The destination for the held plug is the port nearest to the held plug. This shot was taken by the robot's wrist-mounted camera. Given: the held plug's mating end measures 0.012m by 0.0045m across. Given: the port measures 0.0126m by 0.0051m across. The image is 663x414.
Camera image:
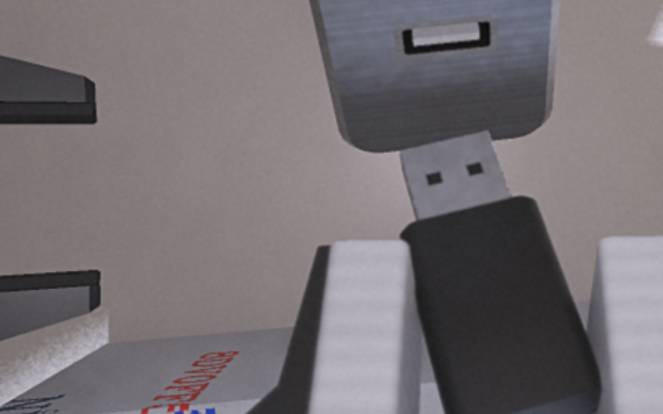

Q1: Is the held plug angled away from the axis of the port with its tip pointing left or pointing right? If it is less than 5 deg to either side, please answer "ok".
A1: Left
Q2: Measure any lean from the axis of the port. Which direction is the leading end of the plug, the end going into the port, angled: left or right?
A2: left
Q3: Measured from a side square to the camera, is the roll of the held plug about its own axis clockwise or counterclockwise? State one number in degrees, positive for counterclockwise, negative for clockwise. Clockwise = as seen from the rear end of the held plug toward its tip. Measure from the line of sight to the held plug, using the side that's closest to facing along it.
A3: -7.4
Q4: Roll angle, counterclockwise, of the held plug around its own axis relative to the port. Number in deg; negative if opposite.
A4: 0.5
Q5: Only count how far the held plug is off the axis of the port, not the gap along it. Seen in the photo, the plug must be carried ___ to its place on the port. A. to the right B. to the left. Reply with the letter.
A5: A
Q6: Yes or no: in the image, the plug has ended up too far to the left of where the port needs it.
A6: Yes
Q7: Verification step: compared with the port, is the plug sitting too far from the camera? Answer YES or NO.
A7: YES
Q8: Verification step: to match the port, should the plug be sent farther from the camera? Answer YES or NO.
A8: NO
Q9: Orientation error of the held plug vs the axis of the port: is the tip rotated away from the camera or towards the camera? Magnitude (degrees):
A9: Towards, 2.2 deg
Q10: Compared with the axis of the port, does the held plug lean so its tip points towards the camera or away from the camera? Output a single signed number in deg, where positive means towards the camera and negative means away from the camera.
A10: 2.2
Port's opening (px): [446, 38]
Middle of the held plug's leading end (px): [444, 149]
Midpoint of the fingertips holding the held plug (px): [503, 290]
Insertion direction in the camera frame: [-0.12, -0.78, 0.61]
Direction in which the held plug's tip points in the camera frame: [-0.27, -0.78, 0.57]
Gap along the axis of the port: 19 mm
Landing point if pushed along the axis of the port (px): [431, 49]
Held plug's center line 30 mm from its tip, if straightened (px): [471, 358]
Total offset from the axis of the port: 3 mm
